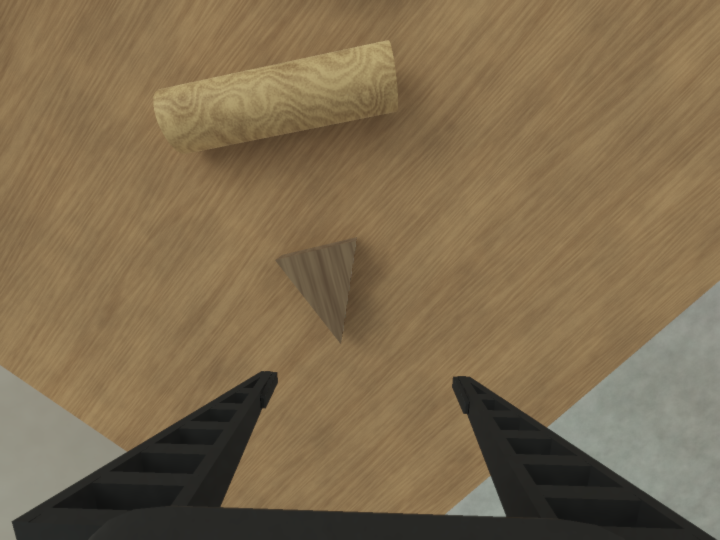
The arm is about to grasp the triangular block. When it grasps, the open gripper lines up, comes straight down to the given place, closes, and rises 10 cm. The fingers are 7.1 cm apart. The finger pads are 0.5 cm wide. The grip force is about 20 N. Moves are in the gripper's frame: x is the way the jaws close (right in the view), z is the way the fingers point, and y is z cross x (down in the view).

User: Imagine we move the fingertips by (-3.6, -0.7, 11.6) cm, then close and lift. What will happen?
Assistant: It's held firmly, and lifts cleanly.

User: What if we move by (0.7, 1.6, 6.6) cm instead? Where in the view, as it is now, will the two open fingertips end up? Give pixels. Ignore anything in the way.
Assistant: (318, 343) and (435, 345)

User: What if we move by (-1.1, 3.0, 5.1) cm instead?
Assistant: (283, 376) and (407, 380)

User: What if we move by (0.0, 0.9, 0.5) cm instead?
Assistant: (282, 389) and (447, 394)

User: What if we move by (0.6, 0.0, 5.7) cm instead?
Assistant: (314, 324) and (439, 327)

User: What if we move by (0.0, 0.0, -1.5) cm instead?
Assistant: (267, 398) and (462, 403)

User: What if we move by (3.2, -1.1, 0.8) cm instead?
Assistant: (356, 346) and (524, 350)

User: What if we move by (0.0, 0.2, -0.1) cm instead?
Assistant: (277, 382) and (452, 387)

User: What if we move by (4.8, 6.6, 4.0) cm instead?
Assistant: (385, 446) and (512, 450)
